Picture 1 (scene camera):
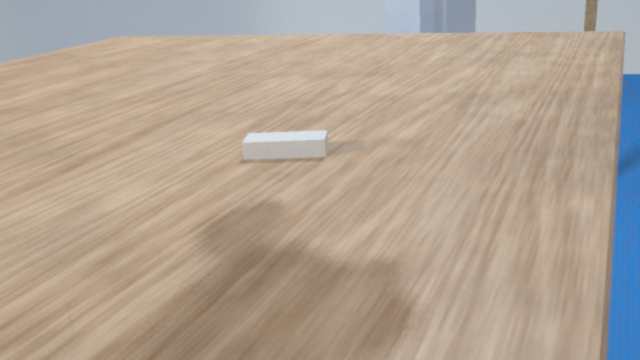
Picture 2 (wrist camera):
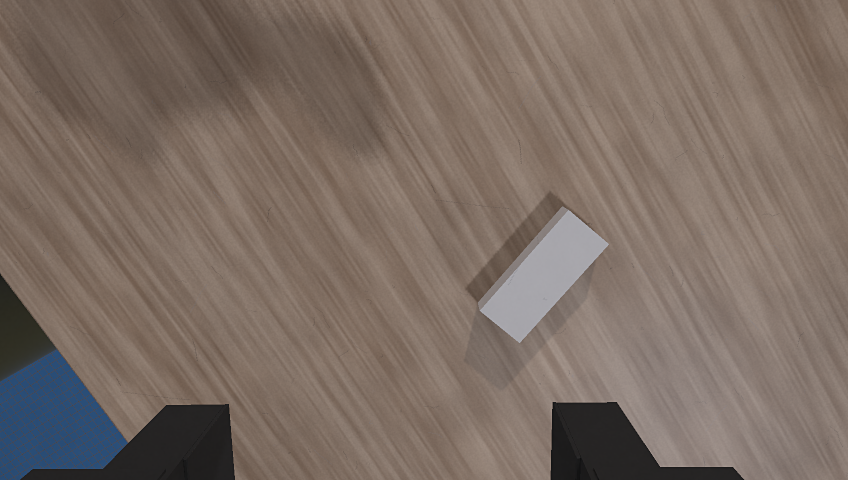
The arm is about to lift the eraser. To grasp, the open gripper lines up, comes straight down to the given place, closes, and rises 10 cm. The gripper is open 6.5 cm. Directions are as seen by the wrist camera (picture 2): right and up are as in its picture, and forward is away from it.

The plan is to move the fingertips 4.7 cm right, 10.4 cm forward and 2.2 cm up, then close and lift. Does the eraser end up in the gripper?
Yes
